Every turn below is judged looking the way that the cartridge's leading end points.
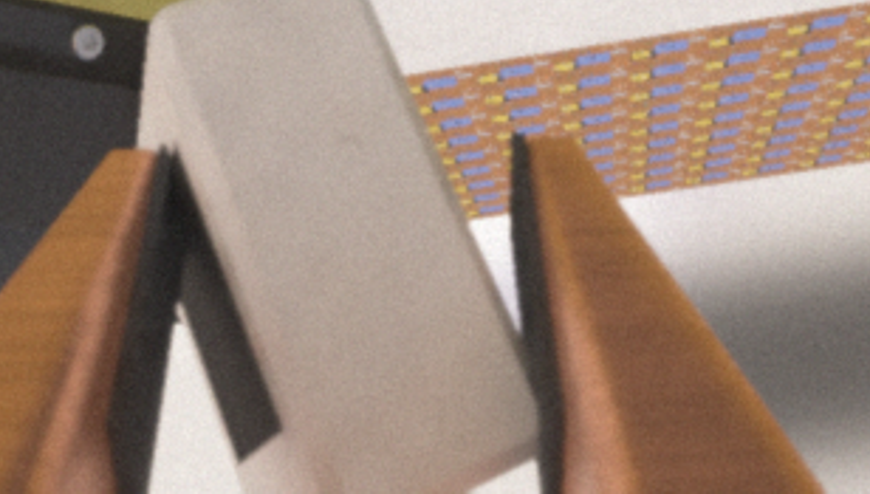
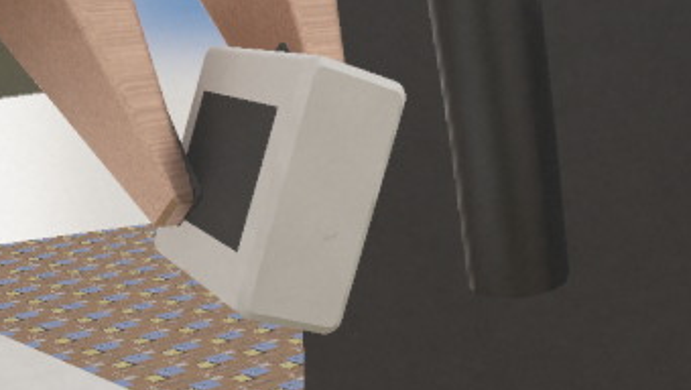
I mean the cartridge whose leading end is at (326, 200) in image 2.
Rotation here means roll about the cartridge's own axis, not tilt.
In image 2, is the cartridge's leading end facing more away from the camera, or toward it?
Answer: Toward

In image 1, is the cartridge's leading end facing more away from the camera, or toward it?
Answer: Away

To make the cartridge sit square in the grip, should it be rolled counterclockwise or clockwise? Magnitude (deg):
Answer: Clockwise, 22.5°

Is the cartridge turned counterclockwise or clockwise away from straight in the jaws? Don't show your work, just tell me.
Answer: Counterclockwise
